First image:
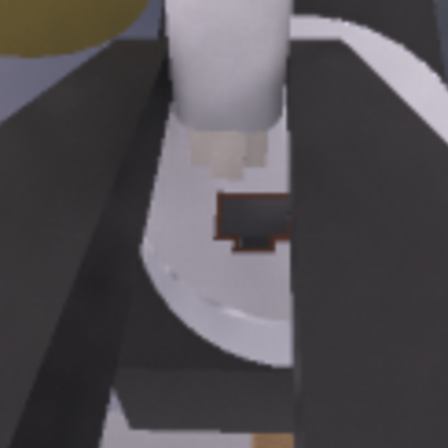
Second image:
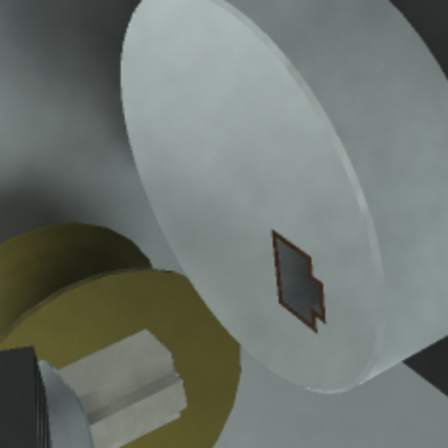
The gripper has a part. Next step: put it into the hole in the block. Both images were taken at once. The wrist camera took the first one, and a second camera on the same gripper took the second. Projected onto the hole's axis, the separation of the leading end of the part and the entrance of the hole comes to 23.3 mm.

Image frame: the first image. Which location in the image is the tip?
(229, 148)

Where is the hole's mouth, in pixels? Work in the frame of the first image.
(255, 216)

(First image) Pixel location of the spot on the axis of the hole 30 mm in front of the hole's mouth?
(252, 122)

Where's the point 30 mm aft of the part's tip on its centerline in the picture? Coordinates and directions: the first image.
(229, 28)

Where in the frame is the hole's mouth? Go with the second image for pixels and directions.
(294, 281)

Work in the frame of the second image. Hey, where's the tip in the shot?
(164, 372)

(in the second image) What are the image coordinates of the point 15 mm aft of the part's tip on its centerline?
(71, 417)

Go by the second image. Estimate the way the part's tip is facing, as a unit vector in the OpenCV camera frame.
[0.88, -0.36, 0.32]

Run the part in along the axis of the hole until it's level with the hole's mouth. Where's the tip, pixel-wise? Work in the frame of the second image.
(298, 302)

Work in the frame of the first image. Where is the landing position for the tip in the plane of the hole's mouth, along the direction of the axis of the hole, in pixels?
(234, 218)

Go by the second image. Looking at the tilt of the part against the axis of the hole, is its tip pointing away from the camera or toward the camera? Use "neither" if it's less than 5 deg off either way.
neither

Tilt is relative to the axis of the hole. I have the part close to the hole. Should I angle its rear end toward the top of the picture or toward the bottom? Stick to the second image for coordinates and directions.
Bottom

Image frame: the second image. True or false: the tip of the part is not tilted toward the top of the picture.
True

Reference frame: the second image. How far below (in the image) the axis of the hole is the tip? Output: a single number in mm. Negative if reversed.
3

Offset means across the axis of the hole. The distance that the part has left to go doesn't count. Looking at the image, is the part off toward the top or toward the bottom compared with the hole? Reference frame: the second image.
It's off toward the bottom of the image.

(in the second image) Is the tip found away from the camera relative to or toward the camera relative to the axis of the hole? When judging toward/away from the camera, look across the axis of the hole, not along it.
away
